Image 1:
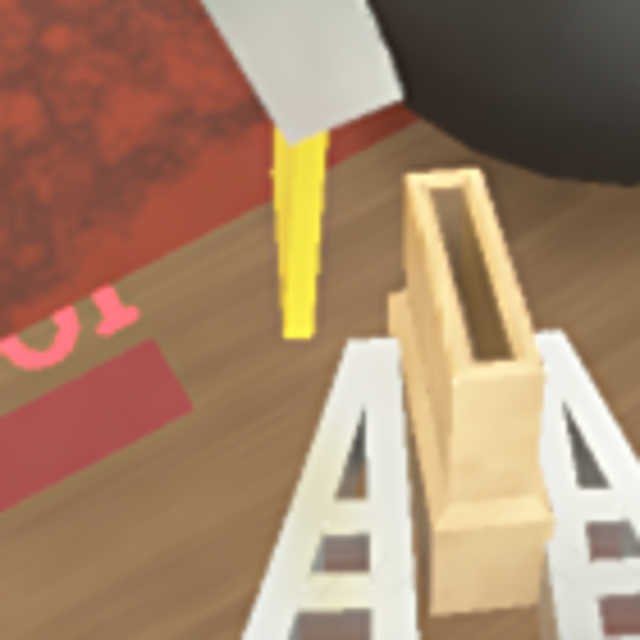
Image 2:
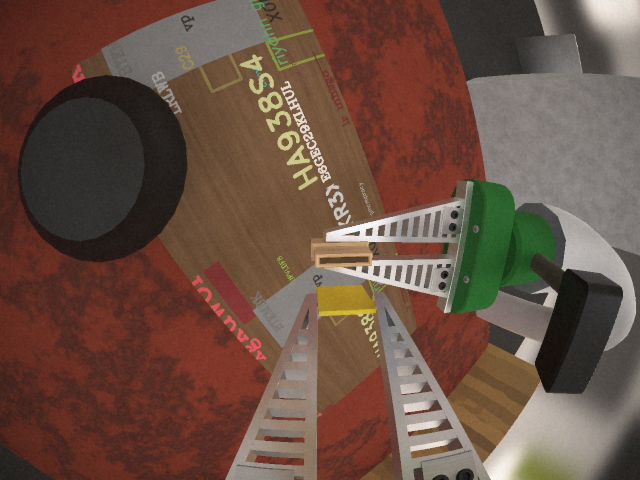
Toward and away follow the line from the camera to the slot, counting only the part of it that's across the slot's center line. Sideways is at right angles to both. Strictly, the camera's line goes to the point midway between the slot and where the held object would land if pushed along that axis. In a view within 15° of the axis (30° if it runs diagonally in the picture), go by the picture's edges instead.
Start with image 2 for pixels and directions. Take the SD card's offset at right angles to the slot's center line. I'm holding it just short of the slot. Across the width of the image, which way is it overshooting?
To the left.

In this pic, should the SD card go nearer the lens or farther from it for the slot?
Nearer

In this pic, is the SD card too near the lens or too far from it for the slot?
Too far

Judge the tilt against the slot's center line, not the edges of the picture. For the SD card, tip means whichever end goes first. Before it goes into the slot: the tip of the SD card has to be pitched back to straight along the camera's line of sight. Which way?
Toward the lens

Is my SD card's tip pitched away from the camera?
Yes.

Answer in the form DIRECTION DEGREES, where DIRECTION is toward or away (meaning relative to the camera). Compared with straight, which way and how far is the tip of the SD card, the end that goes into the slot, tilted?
away 5.8
